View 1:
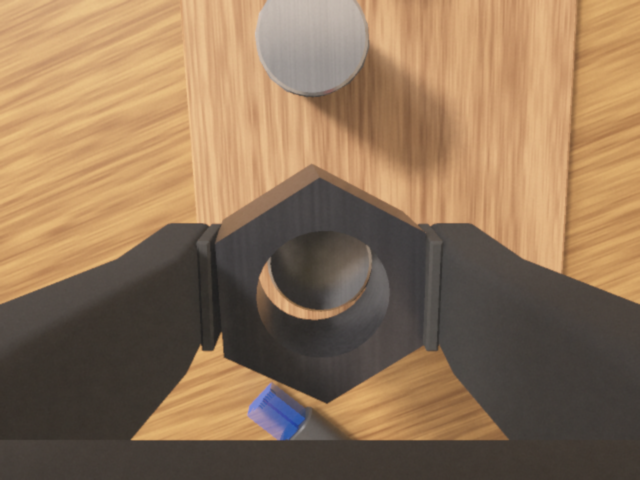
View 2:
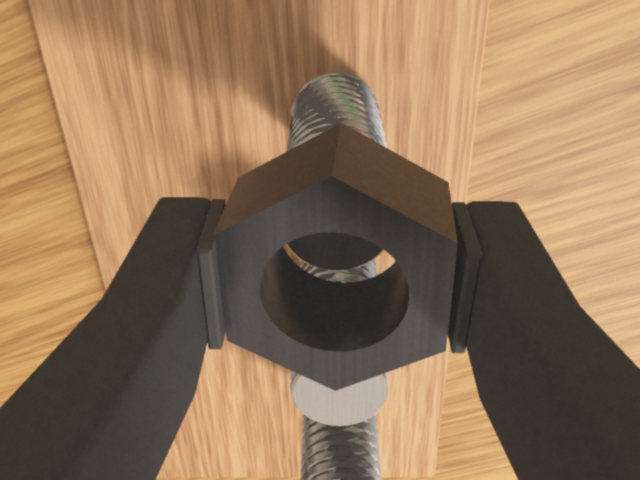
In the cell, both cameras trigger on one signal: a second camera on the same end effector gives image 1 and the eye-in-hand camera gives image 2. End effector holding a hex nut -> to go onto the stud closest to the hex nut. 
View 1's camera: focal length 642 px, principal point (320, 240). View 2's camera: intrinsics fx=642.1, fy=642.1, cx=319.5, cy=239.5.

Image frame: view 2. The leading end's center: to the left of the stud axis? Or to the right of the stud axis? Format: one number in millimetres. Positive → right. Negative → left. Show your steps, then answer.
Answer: Leading end at (342, 230), stud at (337, 225)
Gap along the axis ≈ 1.9 mm
Pushed straight on, it lands at (342, 225)
Its miss has a component of 4.9 px right
Scale that way ≈ 5.14 px/mm
Offset = 4.9 / 5.14 = 1.0 mm
Answer: 1.0
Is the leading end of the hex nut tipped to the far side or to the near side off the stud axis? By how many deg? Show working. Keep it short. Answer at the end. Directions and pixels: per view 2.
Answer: If it were straight, the hex nut would be seen about 33° from end-on
It's seen about 32° from end-on
Its rear end leans 33 - 32 = 1° to the near side, so its leading end points to the far side
Answer: 1 degree to the far side
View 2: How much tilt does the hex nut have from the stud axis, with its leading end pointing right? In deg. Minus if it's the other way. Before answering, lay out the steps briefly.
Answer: Leading end at (342, 230)
20 mm back along its center line: (333, 294)
If it were straight, that would be at (343, 295)
The difference has a component of 9.9 px left
At about 6.02 px/mm, that's 9.9 / 6.02 = 1.6 mm
Its rear end leans asin(1.6 / 20) = 5° that way, so its leading end points right
Answer: 5
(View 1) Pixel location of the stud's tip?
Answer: (319, 263)
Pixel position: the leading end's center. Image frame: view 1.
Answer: (315, 265)
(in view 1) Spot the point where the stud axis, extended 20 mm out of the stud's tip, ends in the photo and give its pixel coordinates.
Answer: (319, 290)
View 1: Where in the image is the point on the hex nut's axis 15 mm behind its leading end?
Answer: (321, 286)
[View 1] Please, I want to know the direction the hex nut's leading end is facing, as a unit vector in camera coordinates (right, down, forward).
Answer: [-0.08, -0.24, 0.97]
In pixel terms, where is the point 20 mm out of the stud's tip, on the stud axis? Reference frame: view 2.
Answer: (338, 288)
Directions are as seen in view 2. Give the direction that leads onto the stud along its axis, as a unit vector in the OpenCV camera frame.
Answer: [0.02, -0.56, 0.83]
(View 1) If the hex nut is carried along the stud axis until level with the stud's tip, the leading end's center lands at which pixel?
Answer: (315, 263)
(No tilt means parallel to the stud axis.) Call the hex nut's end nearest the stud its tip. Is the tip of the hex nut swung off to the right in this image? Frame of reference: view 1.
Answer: No.
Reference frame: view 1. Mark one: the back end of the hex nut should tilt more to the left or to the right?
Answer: left
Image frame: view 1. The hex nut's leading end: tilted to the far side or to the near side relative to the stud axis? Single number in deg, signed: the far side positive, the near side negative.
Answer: -1
